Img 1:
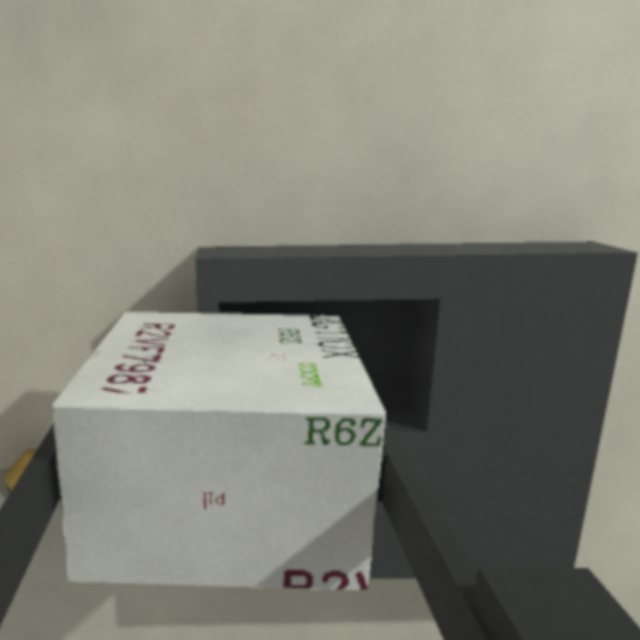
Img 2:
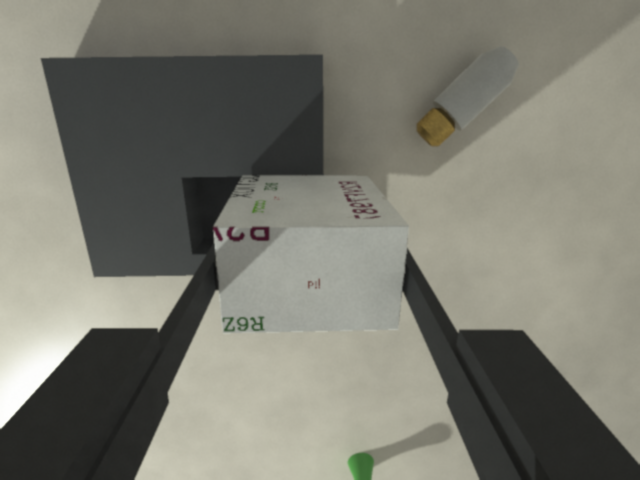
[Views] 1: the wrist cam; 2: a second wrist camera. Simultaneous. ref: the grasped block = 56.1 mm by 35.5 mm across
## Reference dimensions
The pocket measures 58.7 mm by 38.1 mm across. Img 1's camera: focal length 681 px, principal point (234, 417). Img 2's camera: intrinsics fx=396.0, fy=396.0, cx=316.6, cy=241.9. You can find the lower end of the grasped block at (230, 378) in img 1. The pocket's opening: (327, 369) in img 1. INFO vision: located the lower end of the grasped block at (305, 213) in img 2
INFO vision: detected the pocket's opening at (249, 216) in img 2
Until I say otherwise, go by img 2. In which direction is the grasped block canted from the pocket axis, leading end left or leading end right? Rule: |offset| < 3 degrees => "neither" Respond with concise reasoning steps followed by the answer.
Leading end at (305, 213)
50 mm back along its center line: (309, 255)
If it were straight, that would be at (303, 255)
The difference has a component of 5.8 px right
At about 2.85 px/mm, that's 5.8 / 2.85 = 2.0 mm
Its tail end leans asin(2.0 / 50) = 2° that way, so its leading end points left
Answer: neither

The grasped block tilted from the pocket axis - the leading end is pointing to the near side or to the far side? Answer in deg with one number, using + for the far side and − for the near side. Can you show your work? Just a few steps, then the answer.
If it were straight, the grasped block would be seen about 17° from end-on
It's seen about 17° from end-on
Its tail end leans 17 - 17 = 0°
Answer: 0

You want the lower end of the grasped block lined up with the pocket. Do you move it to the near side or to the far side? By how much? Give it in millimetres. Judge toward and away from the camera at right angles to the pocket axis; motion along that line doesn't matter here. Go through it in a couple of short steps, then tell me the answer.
Img 2: leading end at (305, 213), pocket at (249, 216)
Img 1: leading end at (230, 378), pocket at (327, 369)
Let g be the gap along the axis, d the offset away from img 2's camera, and s the offset to the right in img 2
s ≈ 24.8 mm
In img 2 it looks -12.6 mm out along the axis: 0.34 g + 0.92 d - 0.18 s = -12.6
In img 1 it looks -8.9 mm out along the axis: 0.33 g - 0.7 d - 0.64 s = -8.9
Solving: g = 1.3 mm, d = -9.3 mm
Answer: Far side, 9.3 mm

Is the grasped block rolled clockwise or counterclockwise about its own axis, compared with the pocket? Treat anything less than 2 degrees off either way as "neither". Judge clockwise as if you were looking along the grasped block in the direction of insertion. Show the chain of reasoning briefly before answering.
Across its leading end, its midline runs from (244, 213) to (364, 213)
Matched to the pocket, that would run from (244, 214) to (365, 211)
So it's rolled about 1° clockwise
Answer: neither
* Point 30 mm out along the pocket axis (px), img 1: (345, 408)
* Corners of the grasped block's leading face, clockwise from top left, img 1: (125, 311), (338, 316), (329, 440), (131, 435)
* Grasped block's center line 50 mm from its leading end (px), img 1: (222, 454)
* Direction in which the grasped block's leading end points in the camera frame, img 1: [0.03, -0.37, 0.93]
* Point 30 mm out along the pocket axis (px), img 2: (238, 239)
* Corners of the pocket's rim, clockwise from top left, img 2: (181, 177), (310, 175), (312, 252), (192, 254)
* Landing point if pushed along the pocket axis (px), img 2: (305, 212)
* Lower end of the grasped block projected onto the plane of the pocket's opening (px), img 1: (230, 376)
